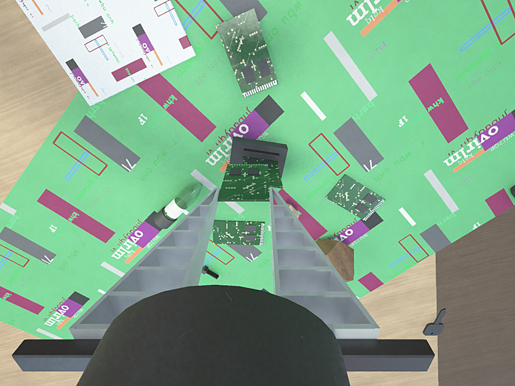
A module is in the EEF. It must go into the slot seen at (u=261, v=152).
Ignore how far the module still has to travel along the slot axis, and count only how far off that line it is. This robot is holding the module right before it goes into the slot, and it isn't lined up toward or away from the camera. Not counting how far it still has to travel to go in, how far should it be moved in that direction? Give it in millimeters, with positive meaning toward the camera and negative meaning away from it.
-3 mm
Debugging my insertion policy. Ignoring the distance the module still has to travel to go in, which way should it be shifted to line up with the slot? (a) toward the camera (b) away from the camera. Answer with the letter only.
b
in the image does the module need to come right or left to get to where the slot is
right
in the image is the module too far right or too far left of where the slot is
too far left
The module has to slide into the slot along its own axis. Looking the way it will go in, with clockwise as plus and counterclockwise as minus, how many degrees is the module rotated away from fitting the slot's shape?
-10°
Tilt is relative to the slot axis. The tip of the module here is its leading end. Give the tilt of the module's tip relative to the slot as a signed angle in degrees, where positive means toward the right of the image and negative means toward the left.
+2°
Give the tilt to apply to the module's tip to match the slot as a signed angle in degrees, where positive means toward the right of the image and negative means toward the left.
-2°
